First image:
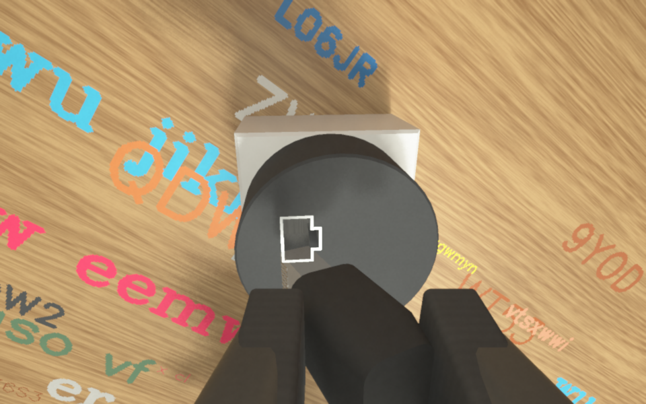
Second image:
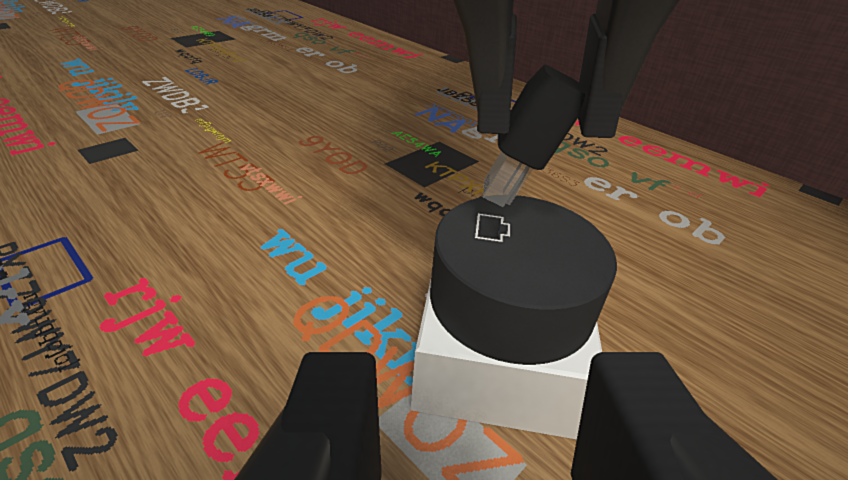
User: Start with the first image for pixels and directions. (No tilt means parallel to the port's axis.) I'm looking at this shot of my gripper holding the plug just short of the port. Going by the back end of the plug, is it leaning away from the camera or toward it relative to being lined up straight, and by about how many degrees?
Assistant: Toward the camera, 5°

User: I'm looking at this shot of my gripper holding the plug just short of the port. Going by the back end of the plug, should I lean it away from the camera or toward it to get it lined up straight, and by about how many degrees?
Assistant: Away from the camera, 5°

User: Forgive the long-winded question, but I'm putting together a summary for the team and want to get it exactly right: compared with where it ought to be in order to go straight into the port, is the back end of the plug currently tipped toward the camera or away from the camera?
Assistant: Toward

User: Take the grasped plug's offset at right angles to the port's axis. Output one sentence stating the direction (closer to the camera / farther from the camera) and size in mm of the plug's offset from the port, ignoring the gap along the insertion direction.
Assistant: The plug is 1.1 mm farther from the camera.

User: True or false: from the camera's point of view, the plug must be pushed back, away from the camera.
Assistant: False

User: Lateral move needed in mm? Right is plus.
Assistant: 0.9 mm

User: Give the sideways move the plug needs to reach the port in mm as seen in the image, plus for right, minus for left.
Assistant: +0.9 mm

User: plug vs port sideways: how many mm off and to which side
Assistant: 0.9 mm, left

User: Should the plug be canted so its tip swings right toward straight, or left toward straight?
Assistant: Right
